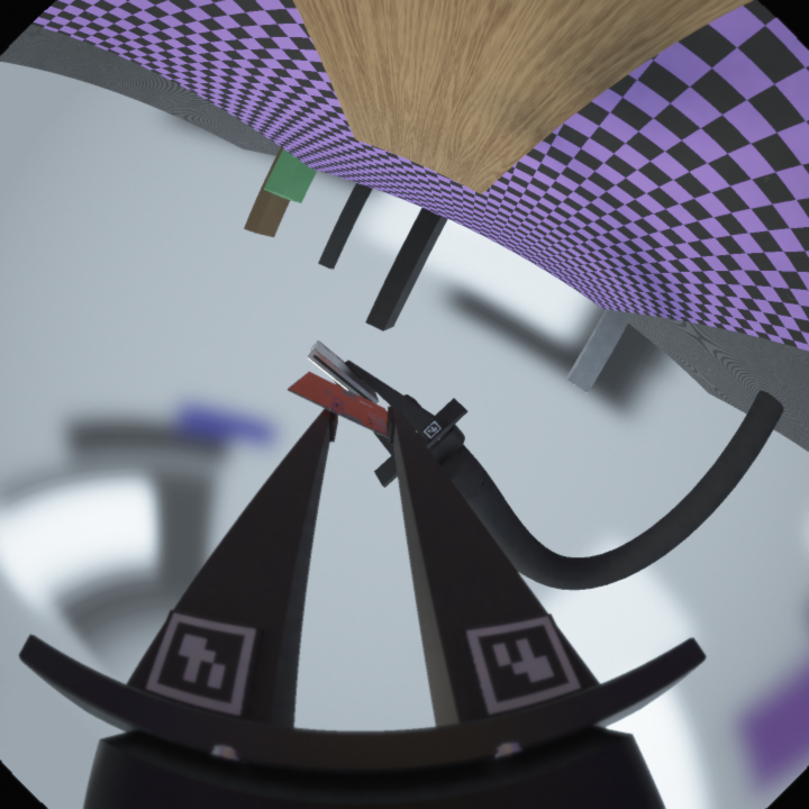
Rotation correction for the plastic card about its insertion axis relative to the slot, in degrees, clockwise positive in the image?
+13

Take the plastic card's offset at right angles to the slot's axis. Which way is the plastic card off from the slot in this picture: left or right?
right

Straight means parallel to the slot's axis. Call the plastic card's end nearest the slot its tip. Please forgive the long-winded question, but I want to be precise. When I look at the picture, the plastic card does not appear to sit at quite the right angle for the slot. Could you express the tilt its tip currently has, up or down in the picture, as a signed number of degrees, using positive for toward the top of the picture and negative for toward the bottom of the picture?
-7°

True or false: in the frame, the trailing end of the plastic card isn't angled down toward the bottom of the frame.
True

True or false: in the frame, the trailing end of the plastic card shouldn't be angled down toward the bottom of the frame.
False

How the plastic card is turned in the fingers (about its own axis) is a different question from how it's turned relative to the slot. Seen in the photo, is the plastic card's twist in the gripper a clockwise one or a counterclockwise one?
It's a clockwise twist.

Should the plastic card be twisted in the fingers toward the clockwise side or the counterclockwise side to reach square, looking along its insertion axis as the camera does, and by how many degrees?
the counterclockwise side, 24 degrees
